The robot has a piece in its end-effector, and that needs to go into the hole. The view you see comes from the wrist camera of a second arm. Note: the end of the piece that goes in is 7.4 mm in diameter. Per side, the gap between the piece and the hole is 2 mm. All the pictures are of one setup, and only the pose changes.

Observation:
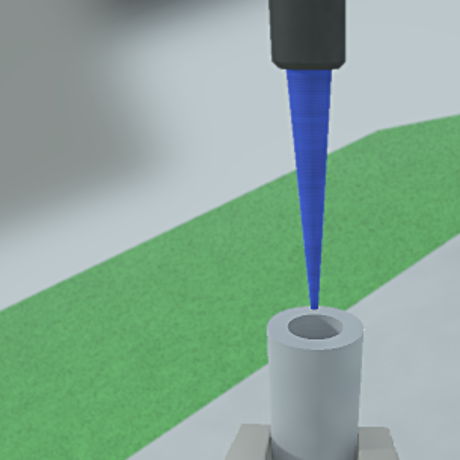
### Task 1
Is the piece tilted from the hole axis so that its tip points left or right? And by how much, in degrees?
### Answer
1.7° right
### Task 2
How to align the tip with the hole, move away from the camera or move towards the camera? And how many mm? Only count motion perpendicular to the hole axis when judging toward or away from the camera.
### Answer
3 mm away
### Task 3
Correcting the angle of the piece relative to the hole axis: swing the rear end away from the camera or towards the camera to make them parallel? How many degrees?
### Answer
2.3° towards

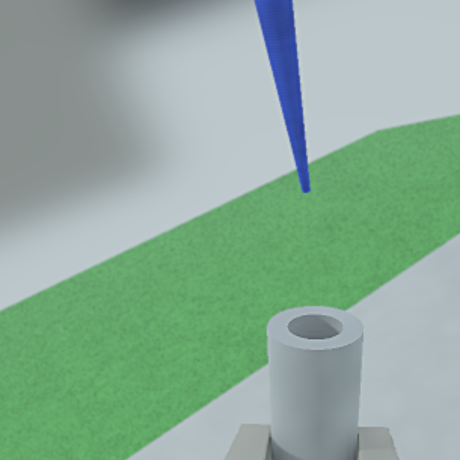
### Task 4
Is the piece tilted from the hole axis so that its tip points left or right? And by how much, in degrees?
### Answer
9.6° right
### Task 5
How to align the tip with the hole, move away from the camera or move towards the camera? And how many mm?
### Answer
0 mm
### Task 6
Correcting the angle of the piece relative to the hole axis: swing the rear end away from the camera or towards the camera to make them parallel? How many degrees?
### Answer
6.0° away

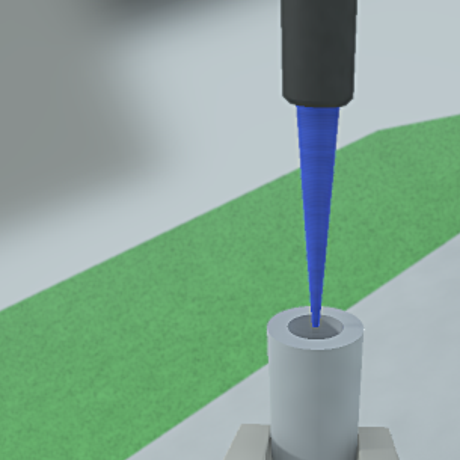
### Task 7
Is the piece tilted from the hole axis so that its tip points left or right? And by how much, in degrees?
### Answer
0.0°
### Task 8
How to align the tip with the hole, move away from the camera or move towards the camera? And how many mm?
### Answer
0 mm
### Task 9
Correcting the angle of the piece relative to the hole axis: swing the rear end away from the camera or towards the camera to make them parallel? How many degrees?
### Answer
0.0°
